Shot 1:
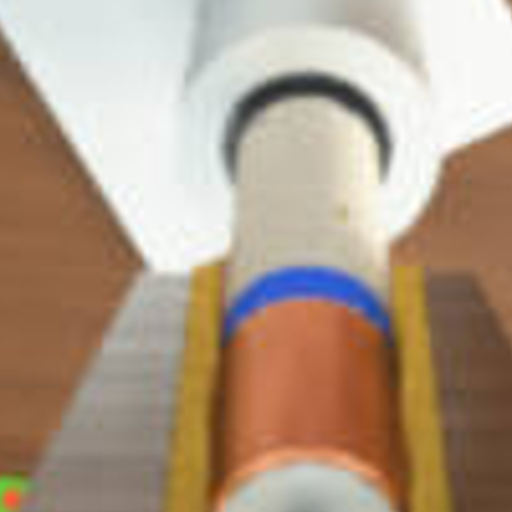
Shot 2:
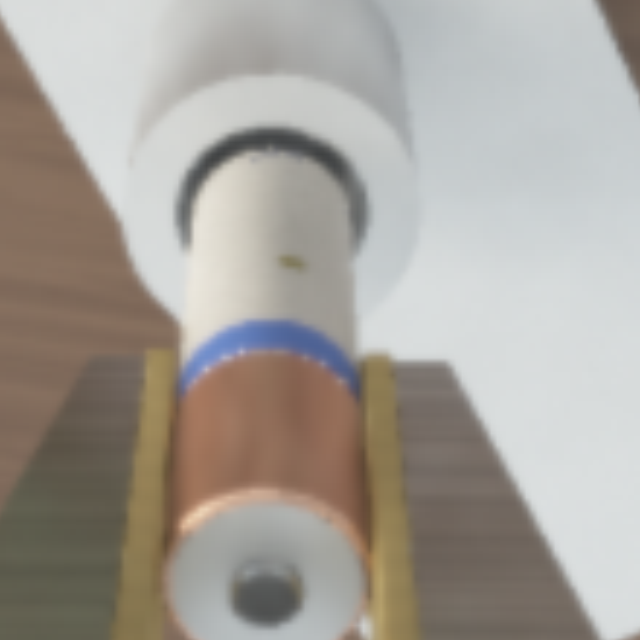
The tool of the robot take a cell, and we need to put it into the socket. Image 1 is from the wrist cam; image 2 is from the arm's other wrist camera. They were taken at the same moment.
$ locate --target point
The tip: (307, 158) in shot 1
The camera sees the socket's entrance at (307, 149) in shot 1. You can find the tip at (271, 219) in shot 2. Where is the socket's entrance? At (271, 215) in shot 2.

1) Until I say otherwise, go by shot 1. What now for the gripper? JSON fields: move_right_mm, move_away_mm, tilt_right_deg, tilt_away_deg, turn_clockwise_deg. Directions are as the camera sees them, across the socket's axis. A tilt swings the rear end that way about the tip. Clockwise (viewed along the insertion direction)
{"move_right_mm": 0.0, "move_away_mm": -0.2, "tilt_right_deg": 0, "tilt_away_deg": 0, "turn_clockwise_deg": 0}
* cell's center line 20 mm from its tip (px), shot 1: (307, 296)
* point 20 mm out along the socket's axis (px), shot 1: (307, 284)
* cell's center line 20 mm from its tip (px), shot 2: (269, 358)
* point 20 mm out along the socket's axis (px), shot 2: (270, 351)
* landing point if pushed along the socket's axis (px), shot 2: (271, 212)
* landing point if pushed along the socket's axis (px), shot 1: (307, 151)
